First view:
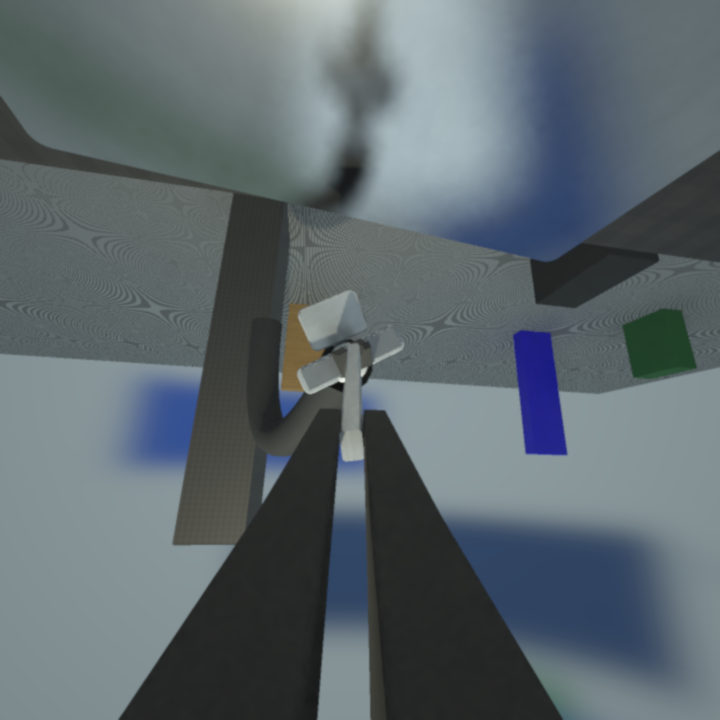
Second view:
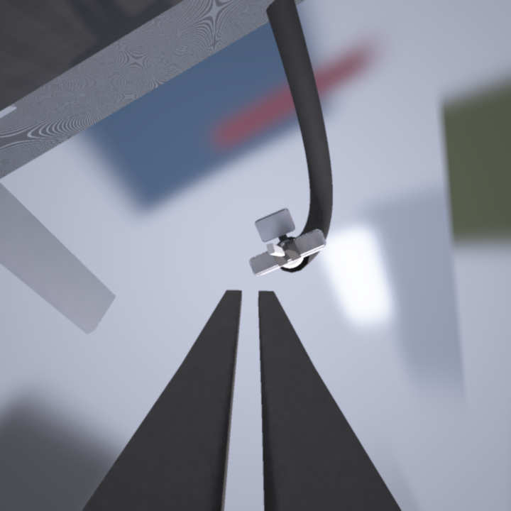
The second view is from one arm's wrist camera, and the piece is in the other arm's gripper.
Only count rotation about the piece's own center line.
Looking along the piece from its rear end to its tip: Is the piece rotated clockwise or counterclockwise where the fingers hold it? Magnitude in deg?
counterclockwise, 8 deg
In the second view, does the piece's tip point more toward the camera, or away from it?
toward
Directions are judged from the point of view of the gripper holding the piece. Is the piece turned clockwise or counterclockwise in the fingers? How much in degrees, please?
counterclockwise, 8 deg
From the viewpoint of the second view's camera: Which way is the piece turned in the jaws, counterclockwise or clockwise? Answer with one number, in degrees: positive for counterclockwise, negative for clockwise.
-8
